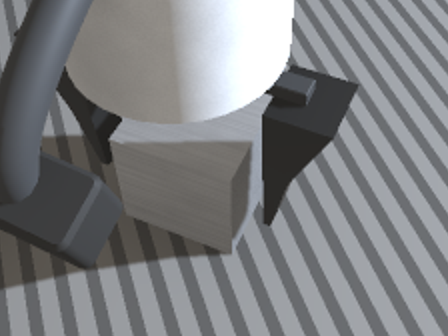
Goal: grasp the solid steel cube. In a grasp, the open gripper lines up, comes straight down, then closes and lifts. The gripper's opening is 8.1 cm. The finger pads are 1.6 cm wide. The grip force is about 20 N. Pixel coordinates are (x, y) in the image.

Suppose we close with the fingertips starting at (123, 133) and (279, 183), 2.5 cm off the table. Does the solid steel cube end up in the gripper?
Yes.
